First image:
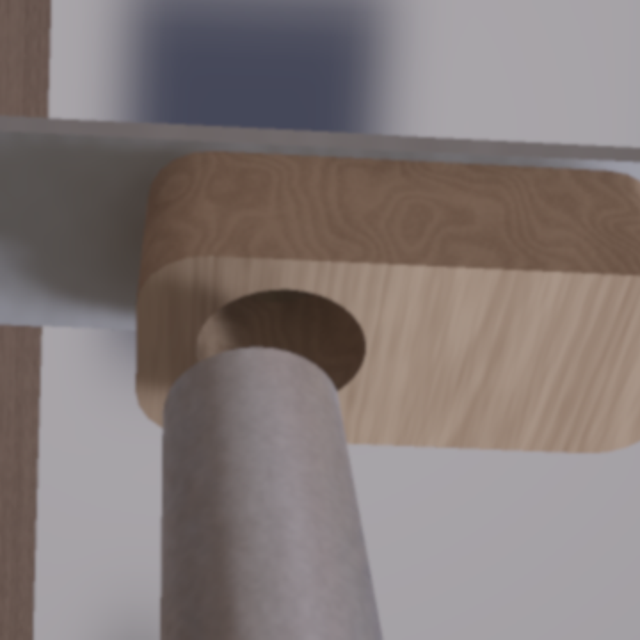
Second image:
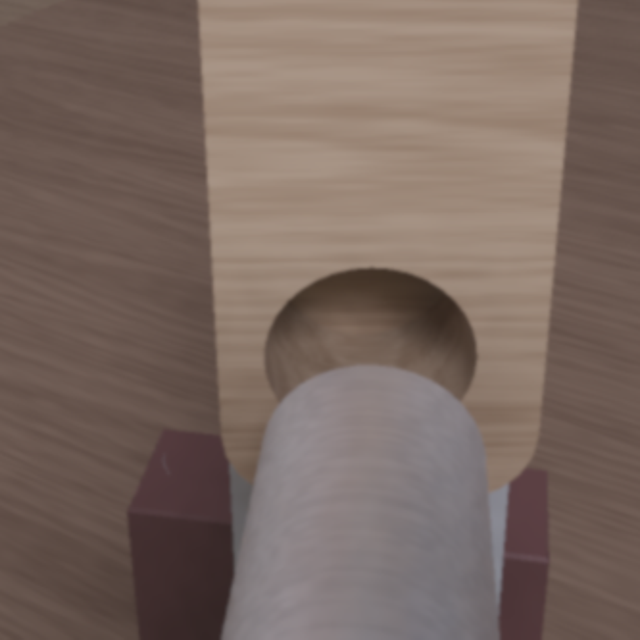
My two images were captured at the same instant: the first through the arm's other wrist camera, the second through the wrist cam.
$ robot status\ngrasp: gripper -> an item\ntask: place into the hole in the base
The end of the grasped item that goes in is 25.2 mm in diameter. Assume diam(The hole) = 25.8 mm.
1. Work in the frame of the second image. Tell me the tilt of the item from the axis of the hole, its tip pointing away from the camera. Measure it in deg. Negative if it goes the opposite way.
3
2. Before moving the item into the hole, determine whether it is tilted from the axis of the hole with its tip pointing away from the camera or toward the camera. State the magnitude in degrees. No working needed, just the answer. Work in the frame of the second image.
away, 3°
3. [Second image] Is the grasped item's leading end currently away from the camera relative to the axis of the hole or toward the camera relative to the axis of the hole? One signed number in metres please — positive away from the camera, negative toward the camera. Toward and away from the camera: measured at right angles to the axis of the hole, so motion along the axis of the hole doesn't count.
0.0048
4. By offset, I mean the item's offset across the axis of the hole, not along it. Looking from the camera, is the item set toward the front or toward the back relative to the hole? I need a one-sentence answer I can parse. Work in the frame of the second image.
It is set toward the back.
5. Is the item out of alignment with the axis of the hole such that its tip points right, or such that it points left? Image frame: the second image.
right
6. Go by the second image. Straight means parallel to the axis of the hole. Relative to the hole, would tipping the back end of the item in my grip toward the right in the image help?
Yes
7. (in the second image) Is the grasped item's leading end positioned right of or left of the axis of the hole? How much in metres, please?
left, 0.0003 m
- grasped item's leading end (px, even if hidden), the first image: (250, 404)
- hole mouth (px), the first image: (281, 351)
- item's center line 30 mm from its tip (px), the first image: (266, 585)
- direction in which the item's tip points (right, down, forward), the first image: [-0.05, -0.53, 0.85]
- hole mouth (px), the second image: (370, 359)
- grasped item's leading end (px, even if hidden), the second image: (373, 449)
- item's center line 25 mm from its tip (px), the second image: (362, 618)
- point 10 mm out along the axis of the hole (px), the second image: (373, 412)
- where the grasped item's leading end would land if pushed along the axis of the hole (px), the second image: (370, 391)
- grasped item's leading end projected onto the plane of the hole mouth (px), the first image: (249, 349)
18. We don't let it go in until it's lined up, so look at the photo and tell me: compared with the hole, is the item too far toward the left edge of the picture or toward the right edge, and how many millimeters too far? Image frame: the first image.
Toward the left edge, 4.8 mm
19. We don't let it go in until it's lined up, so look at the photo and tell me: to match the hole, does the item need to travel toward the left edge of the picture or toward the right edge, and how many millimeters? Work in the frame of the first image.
Toward the right edge, 4.8 mm
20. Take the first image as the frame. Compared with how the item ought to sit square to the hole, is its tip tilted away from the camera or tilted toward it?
Away from the camera
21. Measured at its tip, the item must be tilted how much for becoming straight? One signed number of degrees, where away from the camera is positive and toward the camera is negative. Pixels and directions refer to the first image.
-5°
